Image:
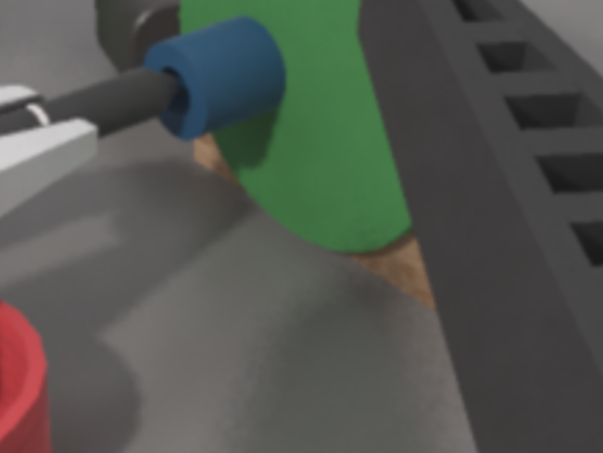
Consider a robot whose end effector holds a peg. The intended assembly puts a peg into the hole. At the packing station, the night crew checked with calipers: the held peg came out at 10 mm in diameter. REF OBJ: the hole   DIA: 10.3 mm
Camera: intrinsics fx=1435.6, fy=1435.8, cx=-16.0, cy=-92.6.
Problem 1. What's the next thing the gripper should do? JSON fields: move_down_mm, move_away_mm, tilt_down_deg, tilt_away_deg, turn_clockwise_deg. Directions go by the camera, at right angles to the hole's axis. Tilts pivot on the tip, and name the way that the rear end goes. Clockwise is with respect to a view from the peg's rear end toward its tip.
{"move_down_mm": 1.5, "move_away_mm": 1.1, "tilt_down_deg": 0, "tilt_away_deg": 0, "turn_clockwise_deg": 0}
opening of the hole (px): (173, 91)
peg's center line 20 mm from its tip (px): (88, 114)
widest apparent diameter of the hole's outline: 53 px
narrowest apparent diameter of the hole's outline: 29 px
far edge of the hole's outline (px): (160, 96)
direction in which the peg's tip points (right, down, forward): [0.85, -0.23, 0.47]
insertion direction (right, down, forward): [0.85, -0.23, 0.47]
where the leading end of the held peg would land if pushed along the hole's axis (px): (173, 83)
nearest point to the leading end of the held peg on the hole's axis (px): (173, 92)
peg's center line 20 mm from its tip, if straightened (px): (88, 114)
